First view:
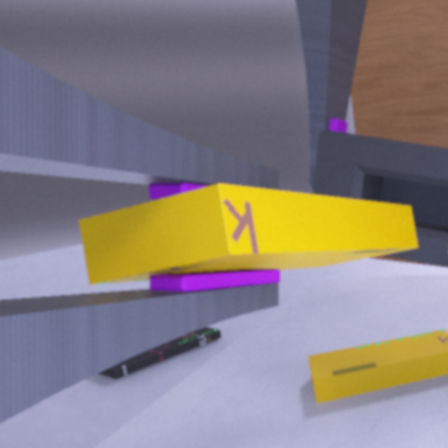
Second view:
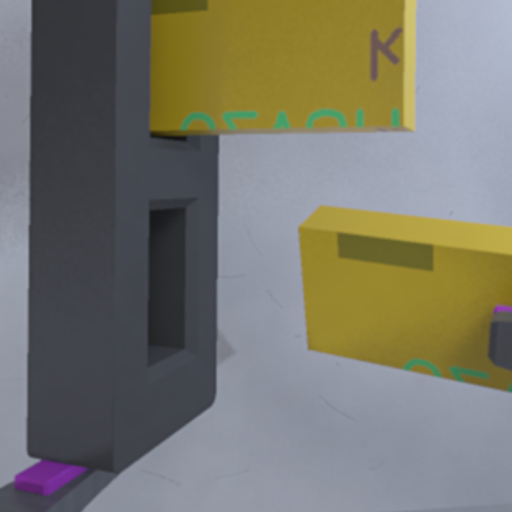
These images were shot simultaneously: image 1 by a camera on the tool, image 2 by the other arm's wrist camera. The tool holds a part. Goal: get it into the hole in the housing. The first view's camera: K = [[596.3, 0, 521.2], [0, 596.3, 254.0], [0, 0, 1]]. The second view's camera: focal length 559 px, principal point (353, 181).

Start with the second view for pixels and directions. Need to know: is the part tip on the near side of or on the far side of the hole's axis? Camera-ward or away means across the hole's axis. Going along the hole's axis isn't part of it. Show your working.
The second view: leading end at (313, 277), hole at (175, 284)
The first view: leading end at (366, 237), hole at (405, 203)
Let g be the gap along the axis, d the offset away from the second view's camera, and s the offset downward in the second view
s ≈ -3.0 mm
In the second view it looks 25.3 mm out along the axis: 0.84 g + 0.55 d + 0.01 s = 25.3
In the first view it looks 7.9 mm across the axis (down is positive): 0.92 d - 0.38 s = 7.9
Solving: g = 25.3 mm, d = 7.3 mm
So: Far side
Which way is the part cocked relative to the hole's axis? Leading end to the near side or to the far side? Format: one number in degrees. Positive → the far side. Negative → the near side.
2
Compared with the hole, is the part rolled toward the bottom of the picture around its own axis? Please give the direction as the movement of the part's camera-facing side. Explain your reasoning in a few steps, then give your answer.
Across its leading end, its midline runs from (309, 215) to (317, 334)
Matched to the hole, that would run from (319, 209) to (307, 345)
So it's rolled about 21° toward the bottom of the picture
So: Yes
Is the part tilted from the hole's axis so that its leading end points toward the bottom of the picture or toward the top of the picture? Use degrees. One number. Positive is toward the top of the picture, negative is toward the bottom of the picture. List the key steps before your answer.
Leading end at (313, 277)
30 mm back along its center line: (469, 302)
If it were straight, that would be at (471, 287)
The difference has a component of 15.6 px toward the bottom of the picture
At about 5.75 px/mm, that's 15.6 / 5.75 = 2.7 mm
Its back end leans asin(2.7 / 30) = 5° that way, so its leading end points toward the top of the picture
So: 5
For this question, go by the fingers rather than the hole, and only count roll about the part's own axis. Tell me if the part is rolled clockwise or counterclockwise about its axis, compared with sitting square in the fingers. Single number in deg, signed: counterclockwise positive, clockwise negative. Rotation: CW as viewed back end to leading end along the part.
11
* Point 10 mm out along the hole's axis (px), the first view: (390, 203)
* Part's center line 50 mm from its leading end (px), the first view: (206, 236)
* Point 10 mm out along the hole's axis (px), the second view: (221, 287)
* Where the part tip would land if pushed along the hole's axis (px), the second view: (197, 270)
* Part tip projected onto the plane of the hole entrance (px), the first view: (406, 230)
